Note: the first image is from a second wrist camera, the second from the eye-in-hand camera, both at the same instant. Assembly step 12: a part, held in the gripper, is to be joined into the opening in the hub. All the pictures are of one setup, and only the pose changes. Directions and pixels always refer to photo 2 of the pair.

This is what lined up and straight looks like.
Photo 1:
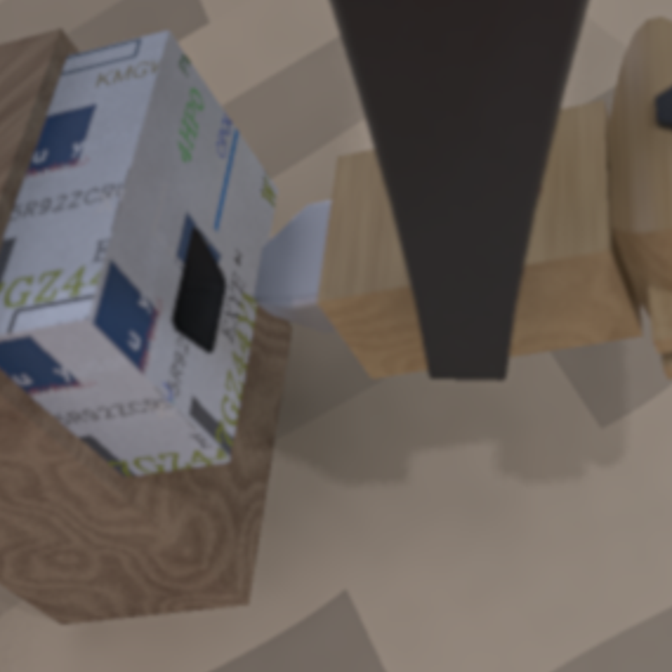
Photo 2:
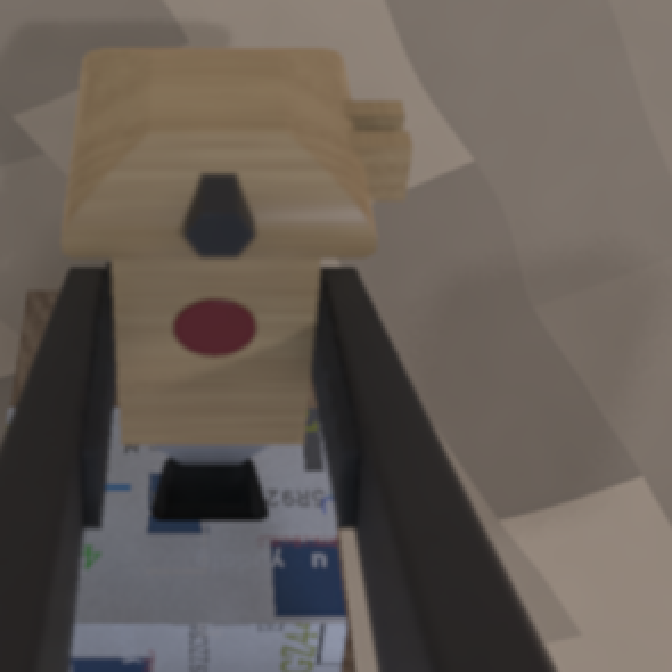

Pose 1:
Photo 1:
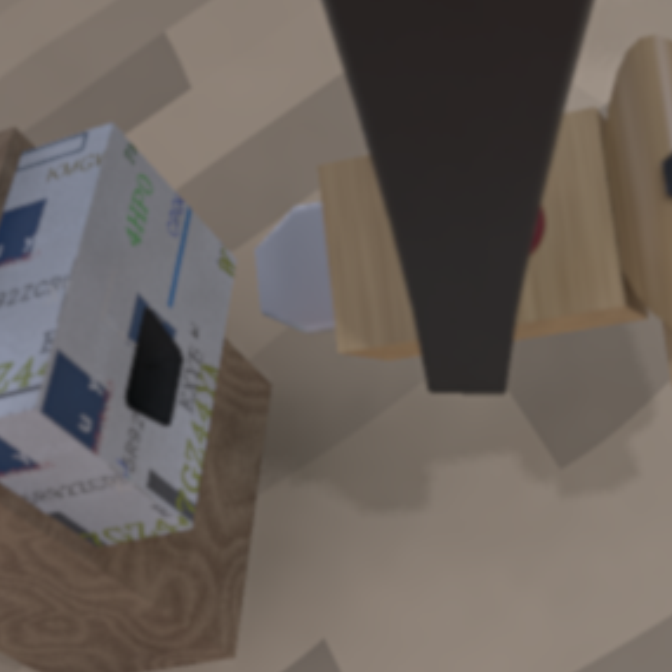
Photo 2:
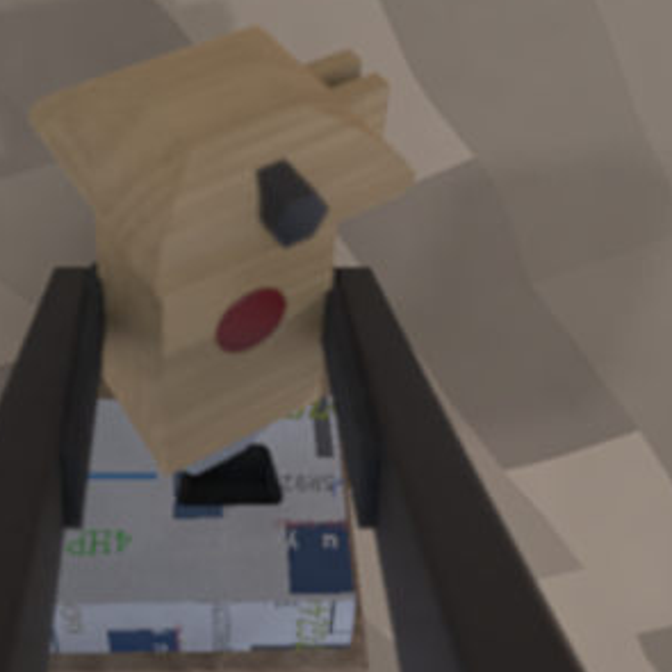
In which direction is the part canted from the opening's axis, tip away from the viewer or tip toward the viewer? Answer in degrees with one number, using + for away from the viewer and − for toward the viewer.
-4
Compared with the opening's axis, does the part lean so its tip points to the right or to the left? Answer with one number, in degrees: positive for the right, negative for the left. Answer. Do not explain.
-2
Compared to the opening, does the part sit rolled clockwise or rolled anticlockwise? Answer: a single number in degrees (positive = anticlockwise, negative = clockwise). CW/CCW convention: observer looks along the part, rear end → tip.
+30
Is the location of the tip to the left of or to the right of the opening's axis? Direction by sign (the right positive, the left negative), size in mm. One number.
-2.9
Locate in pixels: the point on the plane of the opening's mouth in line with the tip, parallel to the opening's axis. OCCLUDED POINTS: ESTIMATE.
(212, 527)

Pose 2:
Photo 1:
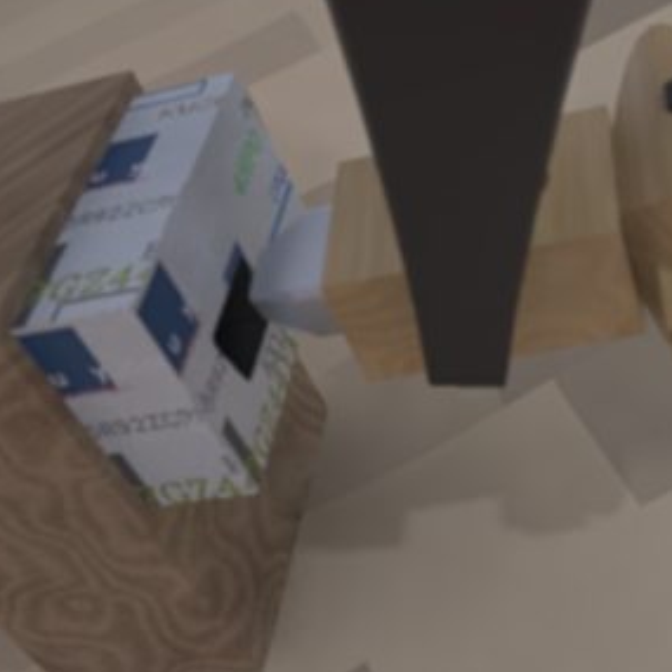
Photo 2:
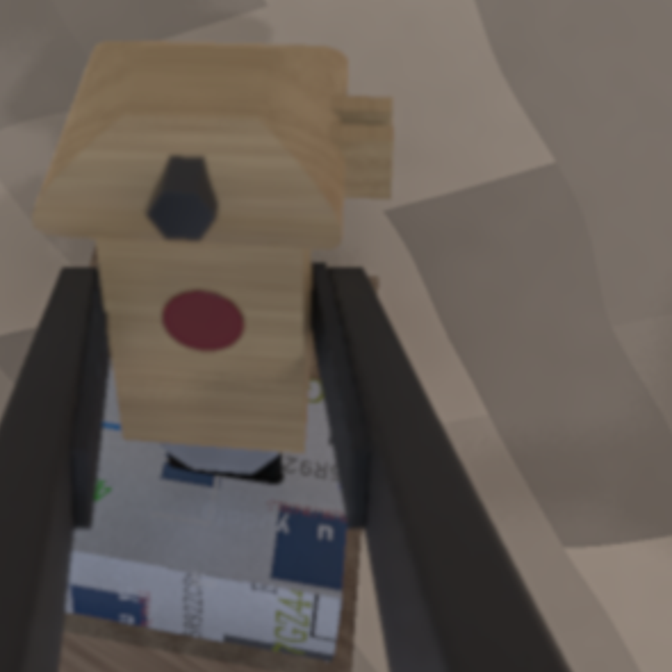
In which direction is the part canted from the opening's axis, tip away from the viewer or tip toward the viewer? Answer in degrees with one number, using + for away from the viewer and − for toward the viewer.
-3
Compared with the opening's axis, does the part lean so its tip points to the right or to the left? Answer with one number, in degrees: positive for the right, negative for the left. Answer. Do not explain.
+4
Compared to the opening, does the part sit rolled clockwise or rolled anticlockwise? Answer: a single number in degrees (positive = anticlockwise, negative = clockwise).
+3
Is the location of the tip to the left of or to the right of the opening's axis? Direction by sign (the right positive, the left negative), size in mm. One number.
-0.7
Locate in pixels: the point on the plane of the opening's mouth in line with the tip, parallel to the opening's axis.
(223, 476)

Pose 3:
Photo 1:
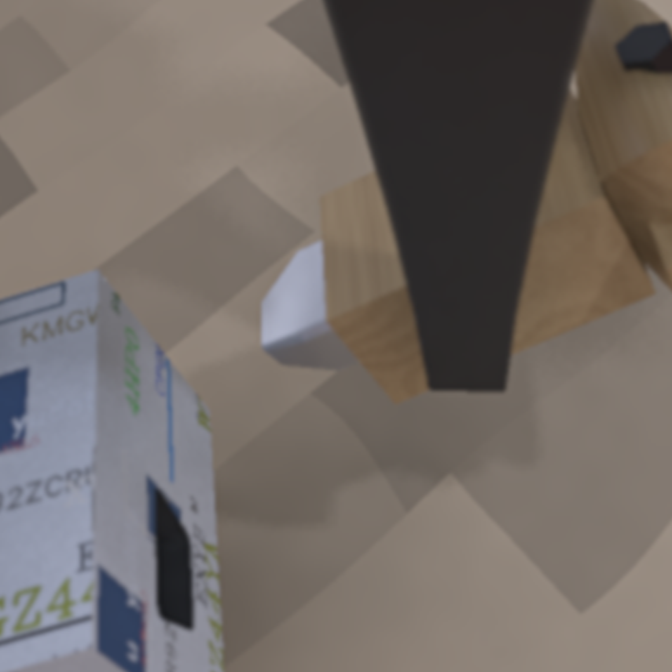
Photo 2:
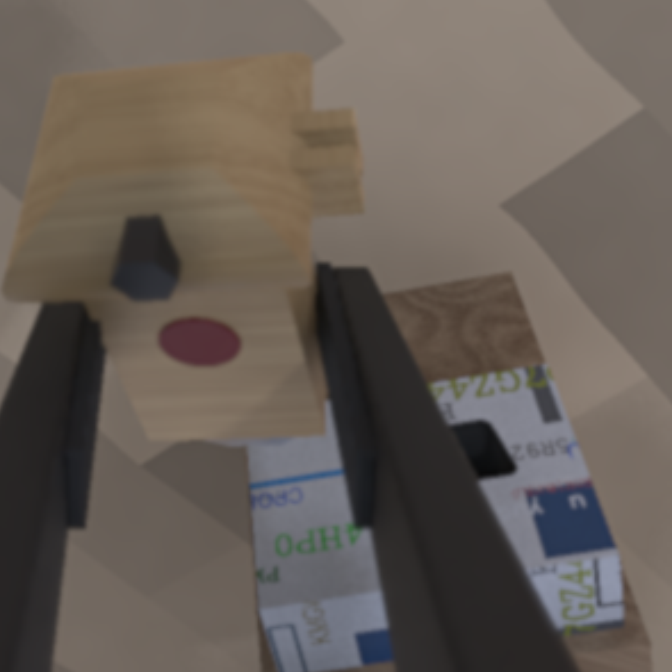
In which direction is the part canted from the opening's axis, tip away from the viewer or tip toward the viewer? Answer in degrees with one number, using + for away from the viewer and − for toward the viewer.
+11
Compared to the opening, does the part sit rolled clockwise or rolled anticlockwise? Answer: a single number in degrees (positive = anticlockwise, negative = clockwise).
-9
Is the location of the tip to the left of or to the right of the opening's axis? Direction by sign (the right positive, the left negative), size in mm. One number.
-28.4
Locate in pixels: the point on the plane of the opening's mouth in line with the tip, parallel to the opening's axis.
(276, 498)

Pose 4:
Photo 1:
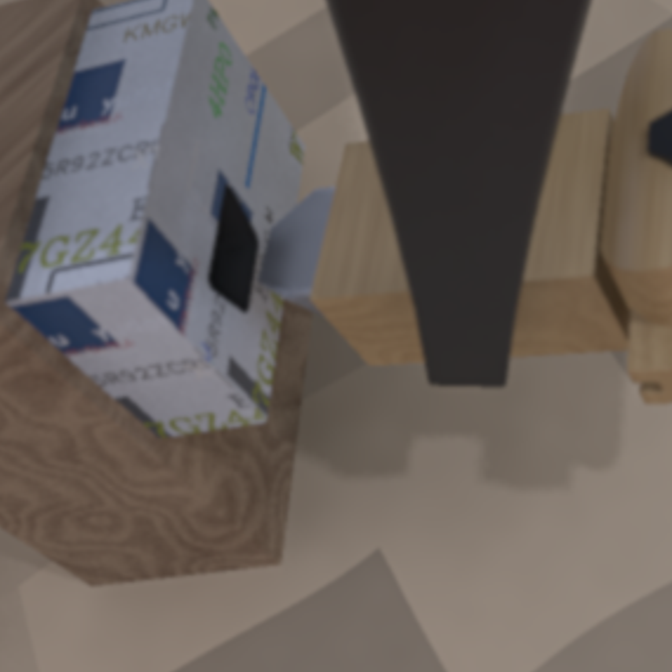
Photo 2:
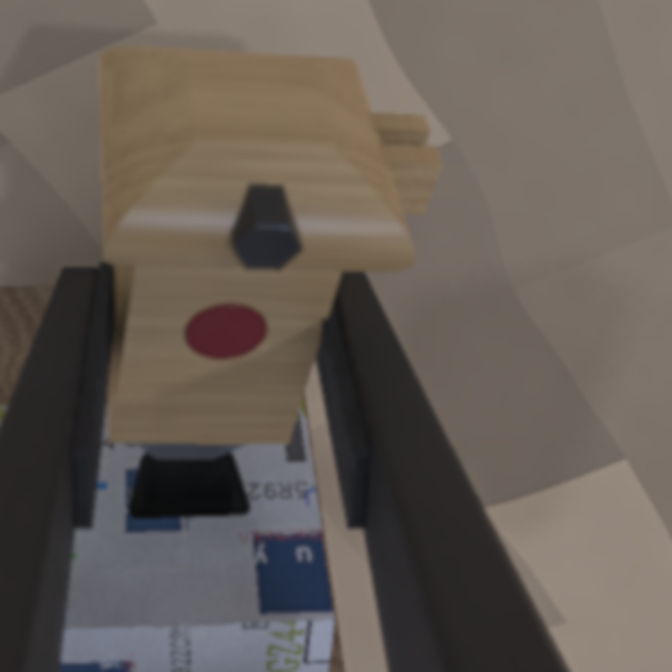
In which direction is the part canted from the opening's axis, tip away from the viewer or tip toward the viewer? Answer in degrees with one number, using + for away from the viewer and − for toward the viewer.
+2
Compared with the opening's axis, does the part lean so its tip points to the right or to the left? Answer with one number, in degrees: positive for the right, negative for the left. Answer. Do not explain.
-7
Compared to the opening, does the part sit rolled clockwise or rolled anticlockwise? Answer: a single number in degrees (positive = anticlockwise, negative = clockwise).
+2
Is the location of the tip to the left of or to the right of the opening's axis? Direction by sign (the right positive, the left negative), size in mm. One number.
-0.8
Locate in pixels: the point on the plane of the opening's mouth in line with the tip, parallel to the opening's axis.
(182, 456)

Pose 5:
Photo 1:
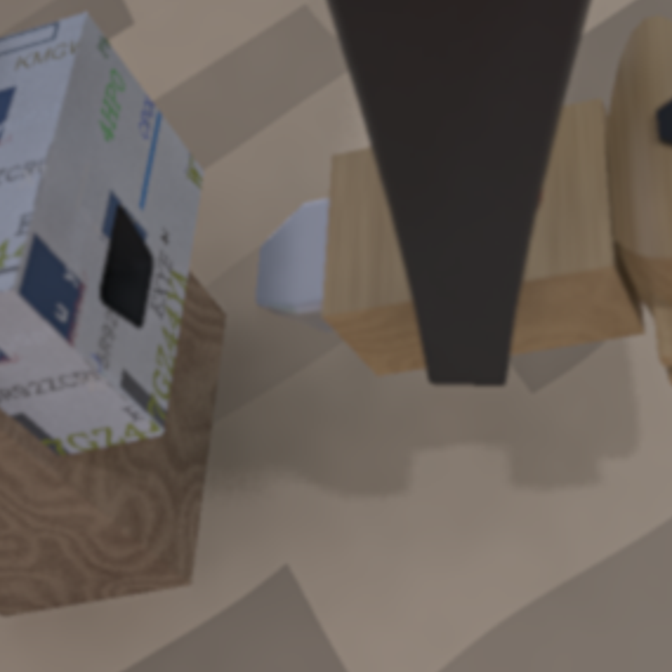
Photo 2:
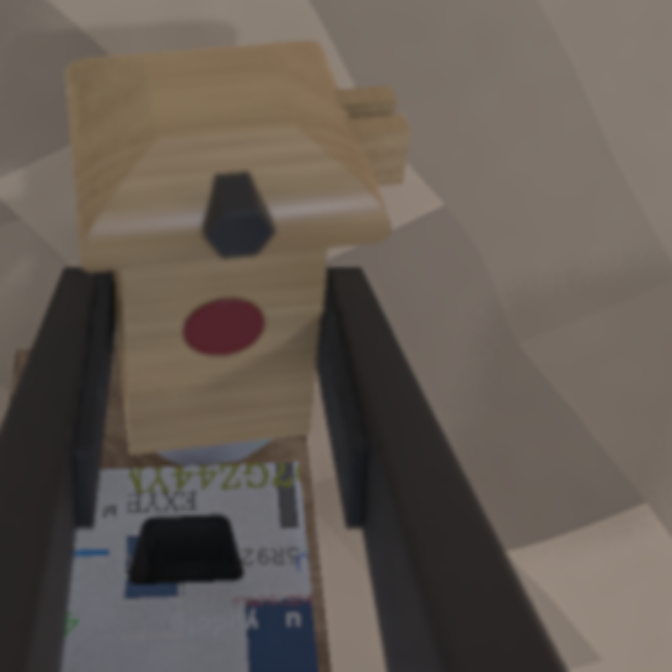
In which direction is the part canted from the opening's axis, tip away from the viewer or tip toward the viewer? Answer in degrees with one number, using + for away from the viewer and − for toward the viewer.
+1
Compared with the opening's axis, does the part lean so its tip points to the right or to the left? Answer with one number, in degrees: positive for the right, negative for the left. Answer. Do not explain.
-3
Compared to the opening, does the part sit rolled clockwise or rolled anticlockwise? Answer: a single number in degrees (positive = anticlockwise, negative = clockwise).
+7
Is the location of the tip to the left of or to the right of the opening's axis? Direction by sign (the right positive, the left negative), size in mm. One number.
+5.0
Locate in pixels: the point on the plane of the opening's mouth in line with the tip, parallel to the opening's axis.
(215, 525)
